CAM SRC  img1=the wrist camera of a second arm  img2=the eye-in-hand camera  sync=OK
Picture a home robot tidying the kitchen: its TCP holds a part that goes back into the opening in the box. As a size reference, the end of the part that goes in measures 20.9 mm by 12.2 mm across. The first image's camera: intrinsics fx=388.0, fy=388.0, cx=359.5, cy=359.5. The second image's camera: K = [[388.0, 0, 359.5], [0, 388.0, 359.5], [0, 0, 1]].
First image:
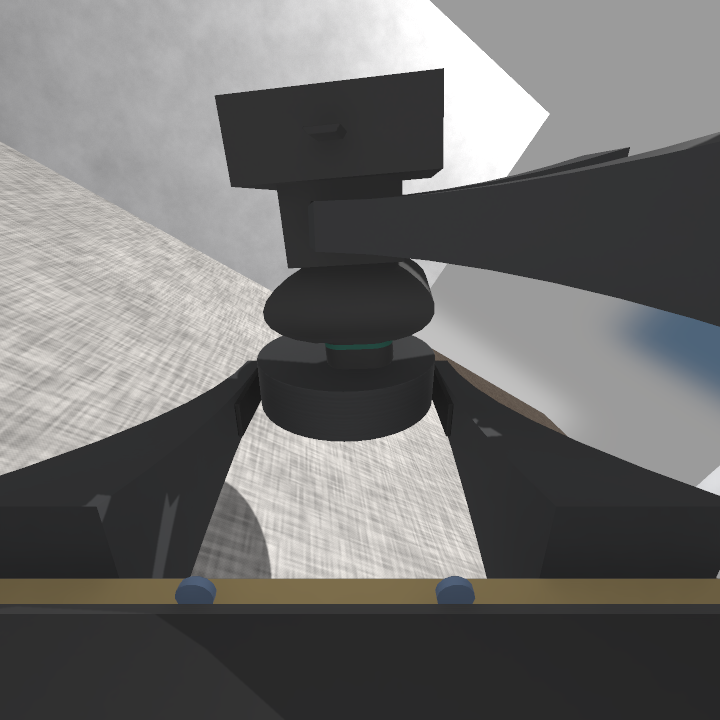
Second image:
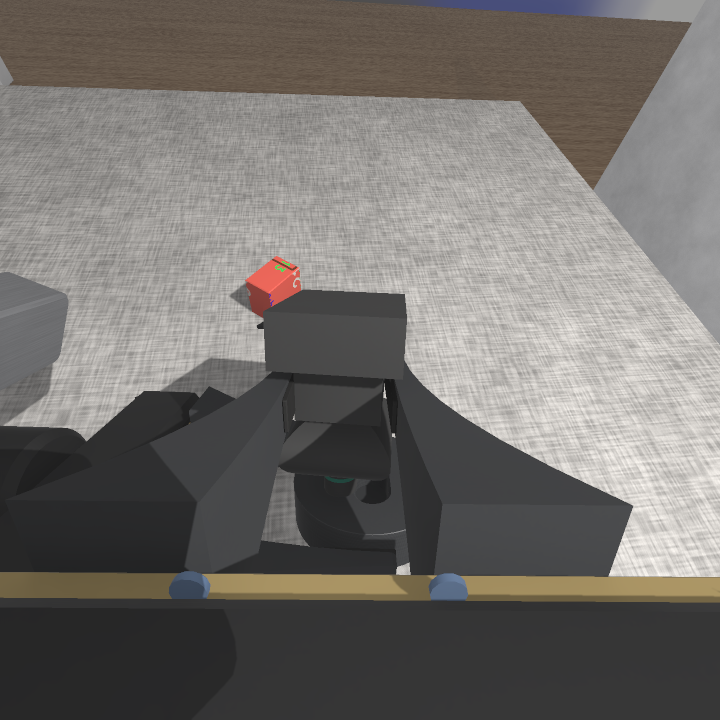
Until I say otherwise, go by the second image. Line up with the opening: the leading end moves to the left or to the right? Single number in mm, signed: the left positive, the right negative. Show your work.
Leading end at (341, 480), opening at (371, 482)
Gap along the axis ≈ 0.9 mm
Pushed straight in, it lands at (341, 482)
Its miss has a component of 29.8 px to the left
Scale that way ≈ 2.6 px/mm
Offset = 29.8 / 2.6 = 11.5 mm
Answer: -11.5
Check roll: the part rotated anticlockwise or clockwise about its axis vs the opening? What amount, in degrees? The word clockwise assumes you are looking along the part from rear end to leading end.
clockwise, 6°
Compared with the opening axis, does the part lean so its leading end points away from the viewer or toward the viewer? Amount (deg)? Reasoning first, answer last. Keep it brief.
Leading end at (341, 480)
50 mm back along its center line: (344, 356)
If it were straight, that would be at (341, 359)
The difference has a component of 4.0 px away from the viewer
At about 1.1 px/mm, that's 4.0 / 1.1 = 3.6 mm
Its rear end leans asin(3.6 / 50) = 4° that way, so its leading end points toward the viewer
Answer: toward, 4°
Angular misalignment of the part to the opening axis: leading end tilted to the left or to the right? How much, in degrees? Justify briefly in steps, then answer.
Leading end at (341, 480)
50 mm back along its center line: (344, 356)
If it were straight, that would be at (341, 359)
The difference has a component of 2.5 px to the right
At about 2.95 px/mm, that's 2.5 / 2.95 = 0.8 mm
Its rear end leans asin(0.8 / 50) = 1° that way, so its leading end points to the left
Answer: left, 1°
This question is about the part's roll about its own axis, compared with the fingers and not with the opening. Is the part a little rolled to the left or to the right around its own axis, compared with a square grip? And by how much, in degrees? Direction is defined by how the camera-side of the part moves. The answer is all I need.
left, 6°
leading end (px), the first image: (360, 361)
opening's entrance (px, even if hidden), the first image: (359, 350)
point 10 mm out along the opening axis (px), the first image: (359, 322)
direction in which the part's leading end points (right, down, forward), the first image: [0.07, 0.92, 0.37]
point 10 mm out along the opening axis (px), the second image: (372, 461)
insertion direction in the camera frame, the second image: [-0.01, 0.93, 0.38]
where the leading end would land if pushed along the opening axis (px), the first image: (360, 364)
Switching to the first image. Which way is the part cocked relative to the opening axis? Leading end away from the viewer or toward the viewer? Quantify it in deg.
toward, 1°
